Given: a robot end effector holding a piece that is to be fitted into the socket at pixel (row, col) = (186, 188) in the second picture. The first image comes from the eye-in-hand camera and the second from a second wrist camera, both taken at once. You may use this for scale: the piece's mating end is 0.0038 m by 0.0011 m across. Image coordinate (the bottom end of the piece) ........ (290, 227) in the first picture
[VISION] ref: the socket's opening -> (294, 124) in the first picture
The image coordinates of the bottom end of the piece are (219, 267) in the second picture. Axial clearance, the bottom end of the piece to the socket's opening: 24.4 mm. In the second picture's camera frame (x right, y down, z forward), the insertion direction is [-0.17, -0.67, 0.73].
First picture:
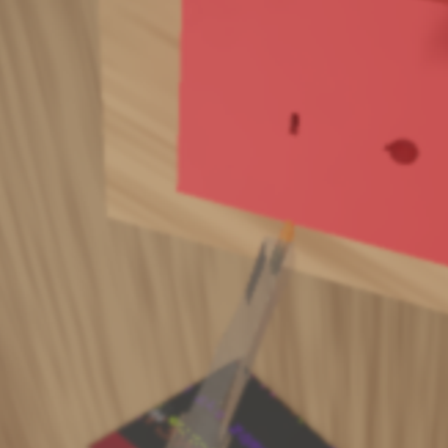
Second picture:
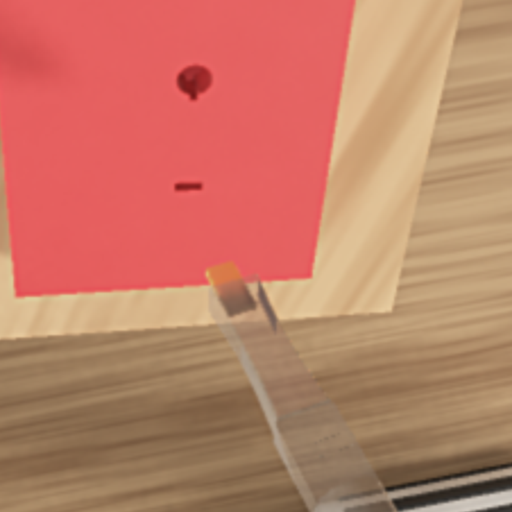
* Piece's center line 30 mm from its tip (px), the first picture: (221, 389)
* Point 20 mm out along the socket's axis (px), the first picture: (254, 195)
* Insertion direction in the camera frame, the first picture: [0.38, -0.75, 0.55]
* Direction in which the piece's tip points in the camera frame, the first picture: [0.37, -0.86, 0.35]
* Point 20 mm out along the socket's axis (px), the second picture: (207, 284)
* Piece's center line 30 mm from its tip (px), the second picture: (320, 451)
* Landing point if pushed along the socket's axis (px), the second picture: (194, 146)
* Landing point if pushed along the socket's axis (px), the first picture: (336, 137)

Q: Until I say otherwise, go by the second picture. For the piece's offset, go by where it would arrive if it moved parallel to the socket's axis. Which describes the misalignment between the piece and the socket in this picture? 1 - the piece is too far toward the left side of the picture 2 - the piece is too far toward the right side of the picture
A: 2

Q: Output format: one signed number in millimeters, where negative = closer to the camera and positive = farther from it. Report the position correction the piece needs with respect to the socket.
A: 7

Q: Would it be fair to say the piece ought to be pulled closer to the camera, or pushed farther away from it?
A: pushed

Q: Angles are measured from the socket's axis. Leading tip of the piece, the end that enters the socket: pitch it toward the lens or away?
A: Away

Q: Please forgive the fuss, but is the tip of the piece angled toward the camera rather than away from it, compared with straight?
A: Yes

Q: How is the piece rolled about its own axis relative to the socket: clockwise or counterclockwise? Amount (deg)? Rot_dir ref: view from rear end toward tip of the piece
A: Can't tell exactly from this view: somewhere between 20° clockwise and 8° counterclockwise. A closer look or another angle would help.

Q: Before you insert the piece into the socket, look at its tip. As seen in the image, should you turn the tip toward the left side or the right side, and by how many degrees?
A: The right side, 13 degrees

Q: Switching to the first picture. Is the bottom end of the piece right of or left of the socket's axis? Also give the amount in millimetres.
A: Right, 7 mm

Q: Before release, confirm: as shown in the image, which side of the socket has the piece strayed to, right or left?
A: Right
